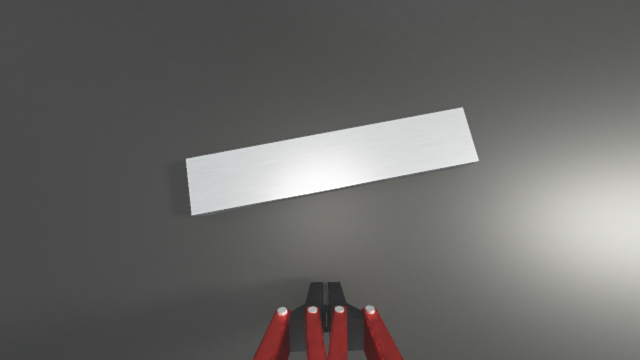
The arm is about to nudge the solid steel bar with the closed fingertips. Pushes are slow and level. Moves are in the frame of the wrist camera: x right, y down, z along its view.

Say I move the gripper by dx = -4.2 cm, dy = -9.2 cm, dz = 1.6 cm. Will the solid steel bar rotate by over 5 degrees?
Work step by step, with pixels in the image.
The push goes from [325, 294] to [262, 149].
In the image, it goes mostly up.
The center of mass is at [330, 162].
The push's line passes left of the center of mass.
Pushing up, left of the center of mass, turns it clockwise.
Answer: Yes.

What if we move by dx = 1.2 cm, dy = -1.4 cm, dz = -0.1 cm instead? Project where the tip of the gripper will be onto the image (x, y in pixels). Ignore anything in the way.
[345, 272]
